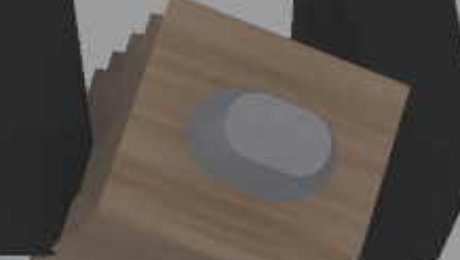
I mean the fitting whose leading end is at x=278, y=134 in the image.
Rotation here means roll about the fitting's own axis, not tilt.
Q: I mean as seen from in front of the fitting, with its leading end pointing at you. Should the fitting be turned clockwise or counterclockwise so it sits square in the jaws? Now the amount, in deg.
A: counterclockwise, 18°
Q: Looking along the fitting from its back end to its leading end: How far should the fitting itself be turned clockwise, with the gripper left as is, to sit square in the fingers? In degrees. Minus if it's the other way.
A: 18
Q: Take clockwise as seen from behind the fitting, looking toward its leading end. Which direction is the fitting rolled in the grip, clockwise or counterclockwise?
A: counterclockwise
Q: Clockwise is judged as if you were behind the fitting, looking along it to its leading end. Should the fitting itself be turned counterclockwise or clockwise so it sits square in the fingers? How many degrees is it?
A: clockwise, 18°
